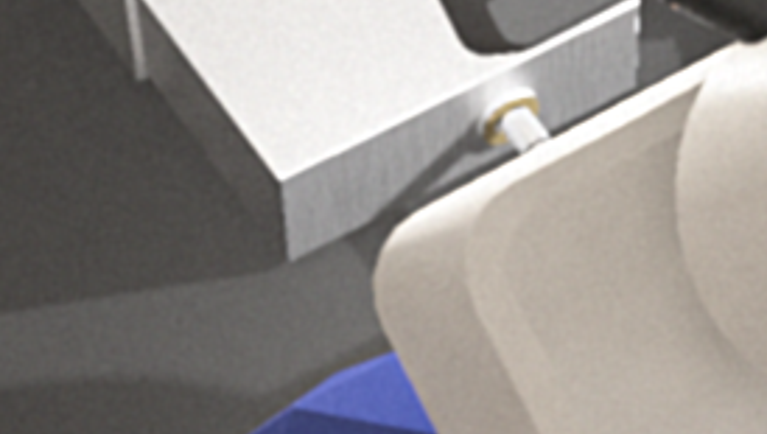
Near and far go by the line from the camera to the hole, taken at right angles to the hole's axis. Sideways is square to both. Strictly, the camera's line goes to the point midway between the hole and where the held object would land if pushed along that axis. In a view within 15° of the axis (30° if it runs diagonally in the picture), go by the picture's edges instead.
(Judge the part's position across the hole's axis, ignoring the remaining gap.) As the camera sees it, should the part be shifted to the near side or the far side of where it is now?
the far side
